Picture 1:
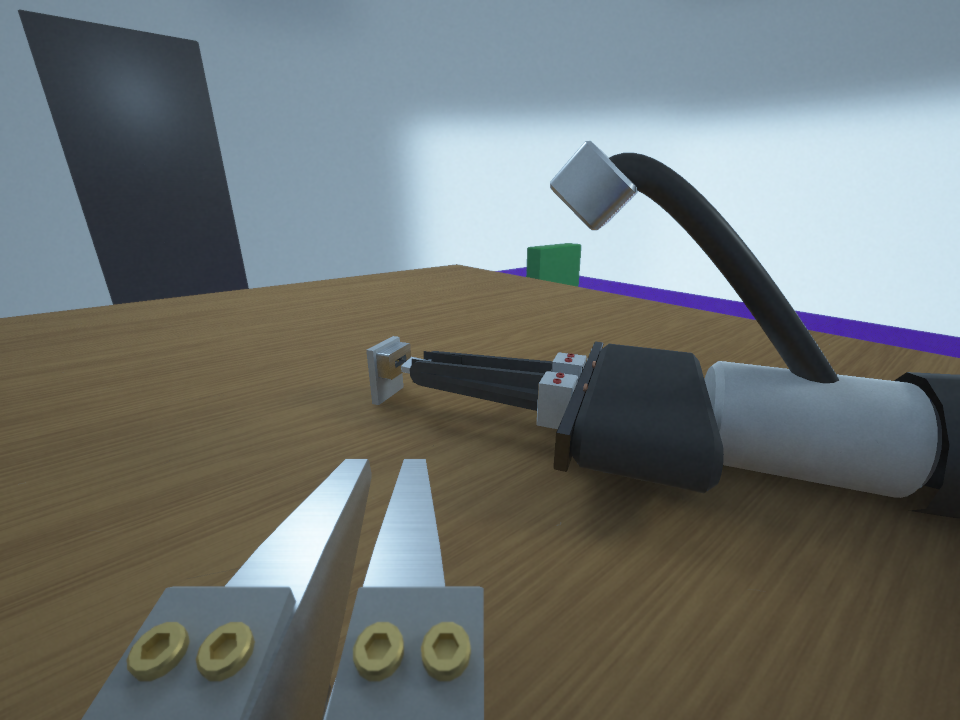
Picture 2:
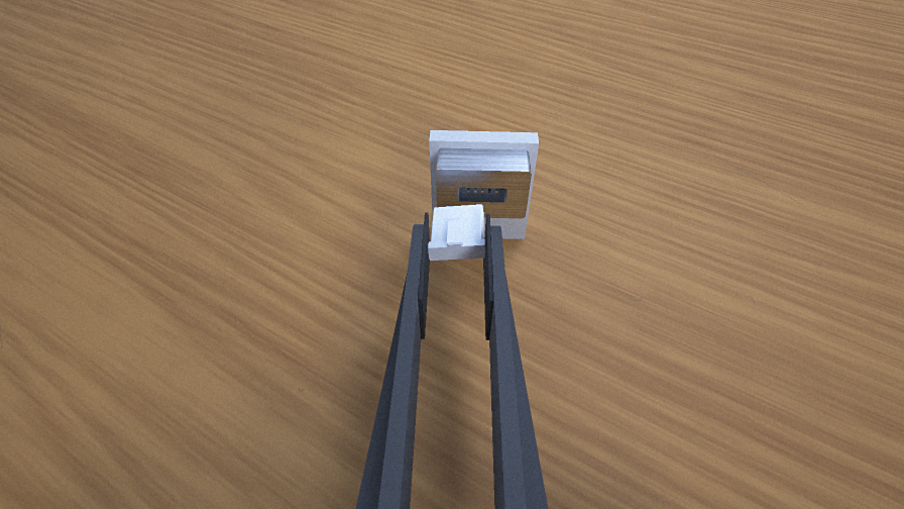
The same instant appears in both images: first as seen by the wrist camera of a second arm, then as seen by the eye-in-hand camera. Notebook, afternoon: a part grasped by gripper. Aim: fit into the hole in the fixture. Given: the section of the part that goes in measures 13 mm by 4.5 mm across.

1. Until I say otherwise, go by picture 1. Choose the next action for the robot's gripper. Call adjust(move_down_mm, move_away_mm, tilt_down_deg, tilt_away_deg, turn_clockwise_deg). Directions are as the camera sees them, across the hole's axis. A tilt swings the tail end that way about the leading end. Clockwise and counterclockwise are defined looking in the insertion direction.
adjust(-1.4, 6.3, -4, -1, 8)

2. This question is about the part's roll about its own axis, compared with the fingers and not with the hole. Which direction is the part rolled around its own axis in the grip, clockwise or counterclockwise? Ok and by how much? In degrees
counterclockwise, 8.7°
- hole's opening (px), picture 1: (400, 361)
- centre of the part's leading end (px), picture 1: (406, 364)
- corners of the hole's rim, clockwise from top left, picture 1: (394, 360), (406, 354), (406, 361), (395, 368)
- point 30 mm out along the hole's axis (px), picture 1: (441, 367)
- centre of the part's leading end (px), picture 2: (459, 211)
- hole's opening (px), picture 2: (482, 195)
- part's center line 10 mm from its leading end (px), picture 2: (457, 239)
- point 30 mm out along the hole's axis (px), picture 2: (482, 277)
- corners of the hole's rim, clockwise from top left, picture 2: (458, 187), (507, 188), (506, 202), (457, 201)
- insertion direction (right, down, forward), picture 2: [0.03, -0.74, 0.67]
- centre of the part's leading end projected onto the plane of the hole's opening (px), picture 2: (459, 190)
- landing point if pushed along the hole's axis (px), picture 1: (395, 362)
